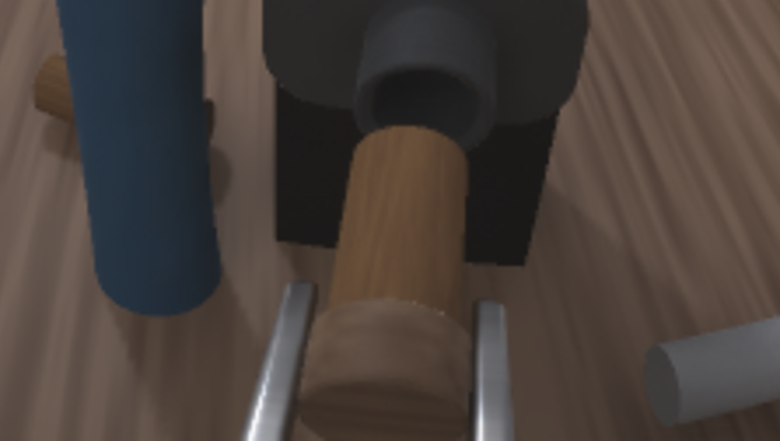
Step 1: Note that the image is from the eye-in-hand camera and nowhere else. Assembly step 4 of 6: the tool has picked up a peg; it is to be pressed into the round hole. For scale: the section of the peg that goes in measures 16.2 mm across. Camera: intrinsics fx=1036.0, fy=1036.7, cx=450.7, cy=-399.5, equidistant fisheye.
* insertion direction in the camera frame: [0.04, -0.26, 0.97]
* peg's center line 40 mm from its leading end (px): [384, 399]
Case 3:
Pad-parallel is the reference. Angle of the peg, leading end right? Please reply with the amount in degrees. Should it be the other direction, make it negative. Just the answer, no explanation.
0
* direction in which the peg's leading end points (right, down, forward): [0.04, -0.26, 0.97]
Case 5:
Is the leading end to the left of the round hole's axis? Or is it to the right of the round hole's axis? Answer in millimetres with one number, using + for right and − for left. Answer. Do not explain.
-1.2
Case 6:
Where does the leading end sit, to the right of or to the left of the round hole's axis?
left
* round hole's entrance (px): [423, 114]
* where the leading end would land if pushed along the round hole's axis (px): [416, 103]
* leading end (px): [409, 165]
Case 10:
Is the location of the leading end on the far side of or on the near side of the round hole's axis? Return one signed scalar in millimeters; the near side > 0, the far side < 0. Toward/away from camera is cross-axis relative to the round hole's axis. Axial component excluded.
+2.1
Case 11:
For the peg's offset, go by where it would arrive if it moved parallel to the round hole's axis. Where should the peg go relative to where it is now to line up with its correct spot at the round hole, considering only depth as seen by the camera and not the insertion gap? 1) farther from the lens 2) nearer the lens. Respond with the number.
1
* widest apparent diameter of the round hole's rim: 108 px
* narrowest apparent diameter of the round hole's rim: 75 px
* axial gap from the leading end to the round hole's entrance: 13.4 mm
